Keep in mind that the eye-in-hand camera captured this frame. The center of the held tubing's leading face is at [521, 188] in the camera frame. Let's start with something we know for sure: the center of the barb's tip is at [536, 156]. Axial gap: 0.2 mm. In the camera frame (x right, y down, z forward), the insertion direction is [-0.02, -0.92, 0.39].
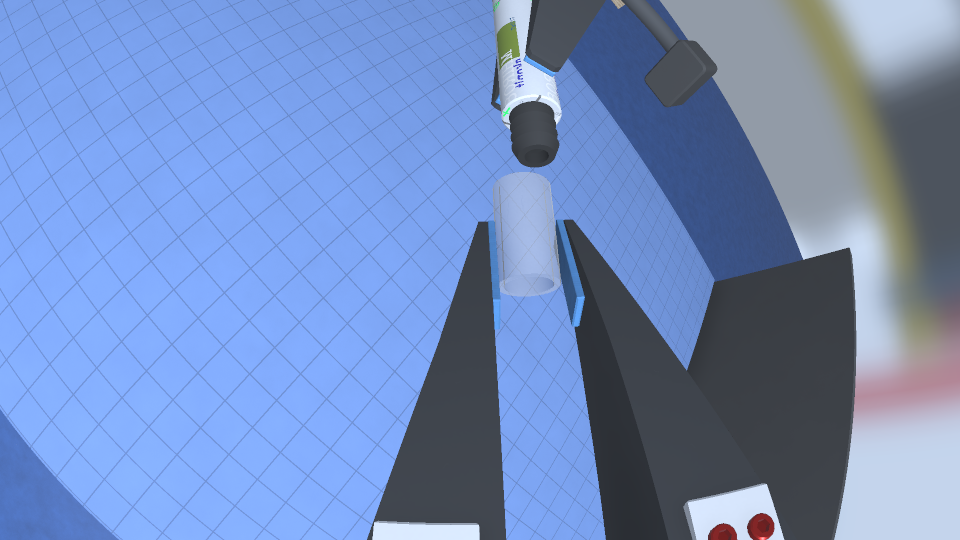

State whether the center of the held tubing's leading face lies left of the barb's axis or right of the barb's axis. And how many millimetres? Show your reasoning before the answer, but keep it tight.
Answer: Leading end at [521, 188], barb at [536, 156]
Gap along the axis ≈ 0.2 mm
Pushed straight on, it lands at [521, 187]
Its miss has a component of 18.1 px left
Scale that way ≈ 2.77 px/mm
Offset = 18.1 / 2.77 = 6.5 mm
Answer: 6.5 mm left
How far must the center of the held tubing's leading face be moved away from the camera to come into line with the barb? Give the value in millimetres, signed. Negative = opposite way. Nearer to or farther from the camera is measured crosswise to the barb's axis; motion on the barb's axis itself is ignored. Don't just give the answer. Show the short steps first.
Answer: Leading end at [521, 188], barb at [536, 156]
Gap along the axis ≈ 0.2 mm
Pushed straight on, it lands at [521, 187]
Its miss has a component of 29.6 px away from the camera
Scale that way ≈ 1.58 px/mm
Offset = 29.6 / 1.58 = 18.7 mm
Answer: -18.7
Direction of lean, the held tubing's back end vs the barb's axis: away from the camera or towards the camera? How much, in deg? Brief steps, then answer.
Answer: If it were straight, the held tubing would be seen about 57° from end-on
It's seen about 57° from end-on
Its back end leans 57 - 57 = 0°
Answer: 0 deg
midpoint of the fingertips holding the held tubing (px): [524, 233]
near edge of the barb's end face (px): [535, 144]
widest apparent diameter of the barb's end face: 38 px
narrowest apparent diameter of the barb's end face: 23 px
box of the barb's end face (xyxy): [517, 144, 555, 167]
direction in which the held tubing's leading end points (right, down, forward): [-0.02, -0.92, 0.39]
